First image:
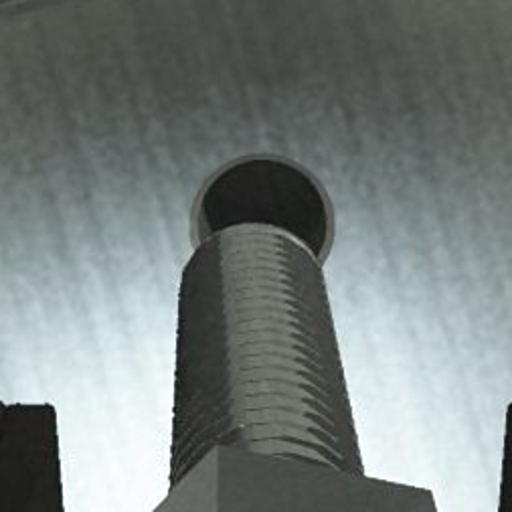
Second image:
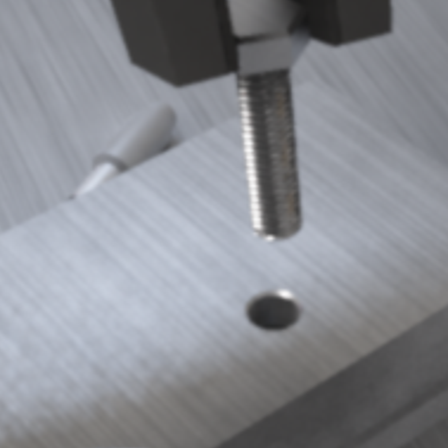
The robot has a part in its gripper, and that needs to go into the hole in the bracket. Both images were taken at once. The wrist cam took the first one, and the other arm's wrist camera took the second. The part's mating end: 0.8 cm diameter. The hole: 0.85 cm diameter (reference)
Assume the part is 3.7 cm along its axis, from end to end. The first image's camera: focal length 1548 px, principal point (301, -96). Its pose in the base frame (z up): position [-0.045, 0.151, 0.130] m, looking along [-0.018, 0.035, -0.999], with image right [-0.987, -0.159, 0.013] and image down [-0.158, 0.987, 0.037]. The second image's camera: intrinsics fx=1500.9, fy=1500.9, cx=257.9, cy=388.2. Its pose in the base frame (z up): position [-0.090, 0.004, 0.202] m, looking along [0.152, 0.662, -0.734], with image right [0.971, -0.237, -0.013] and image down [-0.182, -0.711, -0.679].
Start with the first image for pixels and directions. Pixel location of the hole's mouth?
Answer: (262, 225)
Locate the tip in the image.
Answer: (252, 291)
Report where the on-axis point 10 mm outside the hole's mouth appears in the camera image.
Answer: (260, 267)
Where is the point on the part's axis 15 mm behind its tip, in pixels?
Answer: (261, 418)
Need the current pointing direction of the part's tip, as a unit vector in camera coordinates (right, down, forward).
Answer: [-0.06, -0.12, 0.99]
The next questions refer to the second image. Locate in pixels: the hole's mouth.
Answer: (273, 310)
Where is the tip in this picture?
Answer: (277, 226)
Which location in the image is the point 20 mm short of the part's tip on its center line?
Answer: (267, 117)
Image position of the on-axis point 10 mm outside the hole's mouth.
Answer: (273, 265)
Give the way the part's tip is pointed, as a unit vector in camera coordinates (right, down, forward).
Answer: [0.09, 0.72, 0.69]
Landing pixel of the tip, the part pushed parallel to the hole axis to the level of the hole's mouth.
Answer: (278, 314)
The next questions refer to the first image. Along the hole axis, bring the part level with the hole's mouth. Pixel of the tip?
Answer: (257, 208)
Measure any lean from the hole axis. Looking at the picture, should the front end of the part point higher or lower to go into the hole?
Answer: lower
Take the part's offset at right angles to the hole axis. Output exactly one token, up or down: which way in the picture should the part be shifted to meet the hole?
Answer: down
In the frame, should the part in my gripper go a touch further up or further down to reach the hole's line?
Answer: down
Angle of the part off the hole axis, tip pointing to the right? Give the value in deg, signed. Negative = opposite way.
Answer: -3
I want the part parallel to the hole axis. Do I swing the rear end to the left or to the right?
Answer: Left
